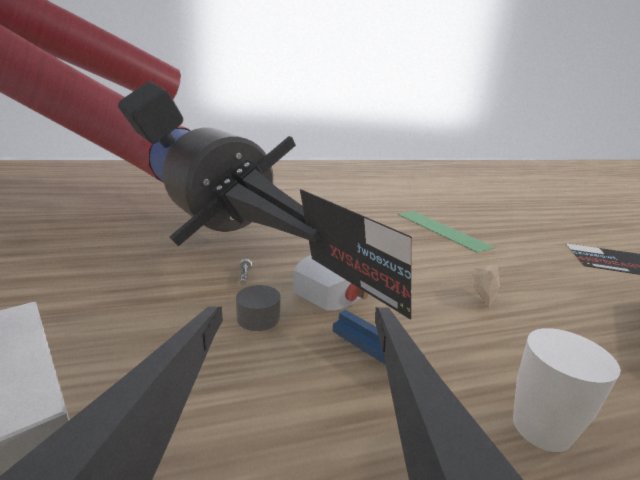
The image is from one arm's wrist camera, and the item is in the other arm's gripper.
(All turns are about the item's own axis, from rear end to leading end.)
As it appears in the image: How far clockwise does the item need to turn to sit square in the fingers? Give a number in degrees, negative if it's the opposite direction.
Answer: -18
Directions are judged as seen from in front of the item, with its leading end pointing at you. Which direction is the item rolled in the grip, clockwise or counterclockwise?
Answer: clockwise
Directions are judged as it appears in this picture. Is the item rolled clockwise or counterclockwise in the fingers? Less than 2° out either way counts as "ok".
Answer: clockwise
